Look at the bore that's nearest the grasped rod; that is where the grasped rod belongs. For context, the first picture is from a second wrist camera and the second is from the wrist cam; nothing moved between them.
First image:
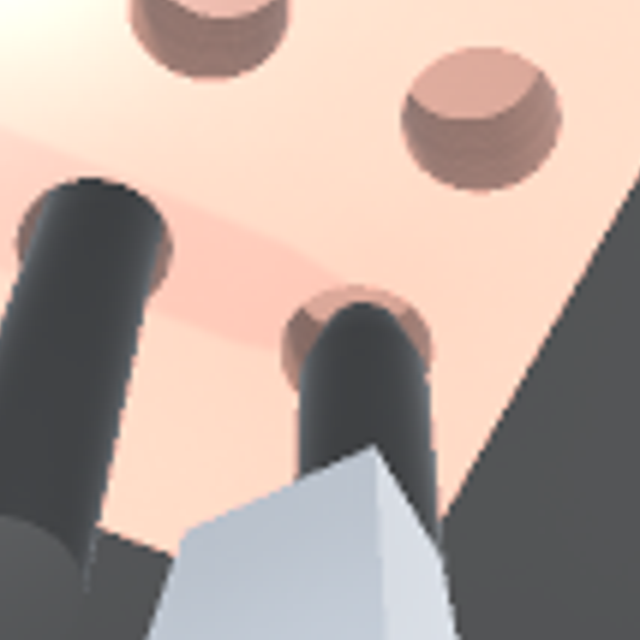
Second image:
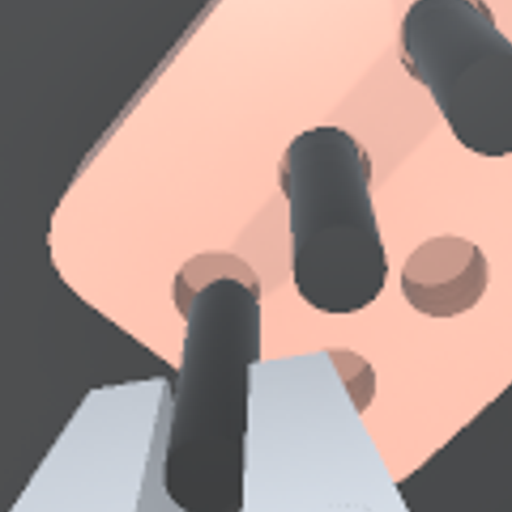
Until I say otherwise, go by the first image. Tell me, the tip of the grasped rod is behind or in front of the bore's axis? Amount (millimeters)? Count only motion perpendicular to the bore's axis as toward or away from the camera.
1.3 mm in front

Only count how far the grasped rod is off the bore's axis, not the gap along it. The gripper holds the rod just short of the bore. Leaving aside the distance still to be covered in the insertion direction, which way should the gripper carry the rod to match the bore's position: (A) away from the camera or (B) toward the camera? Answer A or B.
A
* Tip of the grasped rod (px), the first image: (362, 336)
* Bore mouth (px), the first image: (356, 352)
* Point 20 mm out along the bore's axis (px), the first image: (360, 587)
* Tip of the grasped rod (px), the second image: (226, 298)
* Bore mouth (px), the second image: (216, 292)
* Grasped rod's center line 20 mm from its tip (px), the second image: (219, 379)
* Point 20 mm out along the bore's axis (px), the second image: (207, 371)
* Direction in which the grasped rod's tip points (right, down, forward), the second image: [-0.01, -0.50, 0.87]
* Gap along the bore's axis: 0.2 mm
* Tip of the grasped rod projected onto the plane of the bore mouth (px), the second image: (226, 298)
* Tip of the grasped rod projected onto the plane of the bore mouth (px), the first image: (362, 335)

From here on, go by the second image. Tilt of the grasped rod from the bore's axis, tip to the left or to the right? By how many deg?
0 degrees
